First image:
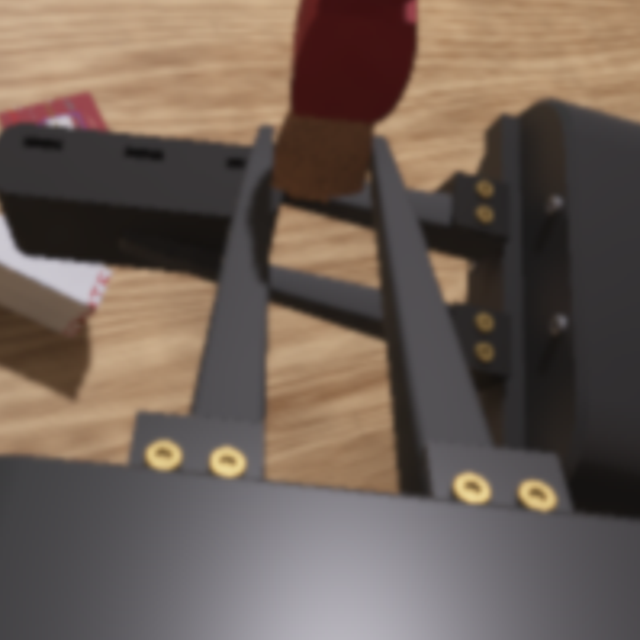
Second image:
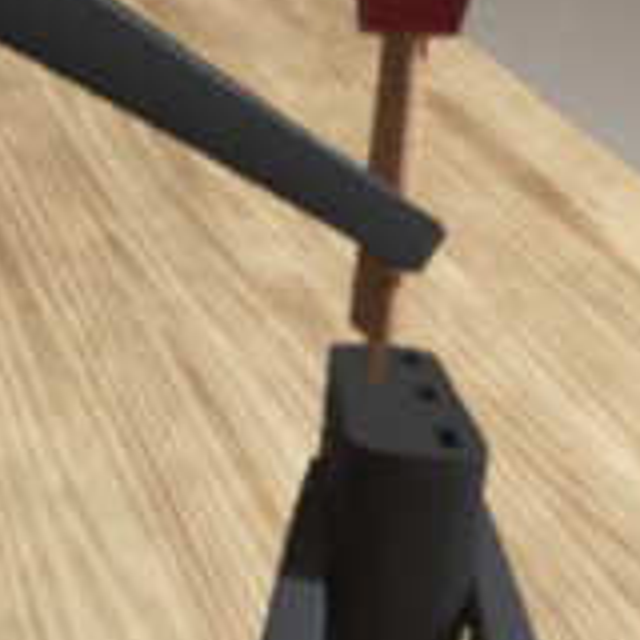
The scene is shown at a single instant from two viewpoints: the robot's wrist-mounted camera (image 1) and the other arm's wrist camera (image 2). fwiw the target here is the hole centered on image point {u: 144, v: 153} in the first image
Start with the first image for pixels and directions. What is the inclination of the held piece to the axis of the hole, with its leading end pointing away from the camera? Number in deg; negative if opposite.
0.7
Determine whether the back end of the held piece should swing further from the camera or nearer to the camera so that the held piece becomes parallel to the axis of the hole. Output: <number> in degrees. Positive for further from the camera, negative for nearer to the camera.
0.7
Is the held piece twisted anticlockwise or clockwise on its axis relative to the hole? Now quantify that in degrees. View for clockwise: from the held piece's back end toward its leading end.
anticlockwise, 0.5°
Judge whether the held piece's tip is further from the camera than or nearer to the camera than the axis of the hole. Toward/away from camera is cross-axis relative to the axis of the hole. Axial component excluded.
nearer
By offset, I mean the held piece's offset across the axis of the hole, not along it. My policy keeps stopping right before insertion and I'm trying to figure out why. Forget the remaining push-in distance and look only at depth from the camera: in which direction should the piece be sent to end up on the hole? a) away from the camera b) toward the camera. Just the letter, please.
a
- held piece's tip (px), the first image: (308, 195)
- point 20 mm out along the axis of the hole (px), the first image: (141, 109)
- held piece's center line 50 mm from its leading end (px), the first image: (345, 69)
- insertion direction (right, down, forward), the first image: [-0.01, 0.47, 0.88]
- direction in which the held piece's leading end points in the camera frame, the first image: [-0.03, 0.46, 0.89]
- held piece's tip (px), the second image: (372, 373)
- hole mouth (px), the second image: (426, 393)
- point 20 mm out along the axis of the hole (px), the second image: (441, 271)
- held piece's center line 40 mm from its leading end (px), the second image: (405, 41)
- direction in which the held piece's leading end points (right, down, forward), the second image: [-0.06, 0.94, 0.33]
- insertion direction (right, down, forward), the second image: [-0.07, 0.94, 0.32]
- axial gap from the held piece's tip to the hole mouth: 12.0 mm
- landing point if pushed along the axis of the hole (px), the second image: (362, 461)
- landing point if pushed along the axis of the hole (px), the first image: (302, 218)
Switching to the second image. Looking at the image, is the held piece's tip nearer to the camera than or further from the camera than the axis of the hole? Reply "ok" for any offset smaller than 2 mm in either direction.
nearer
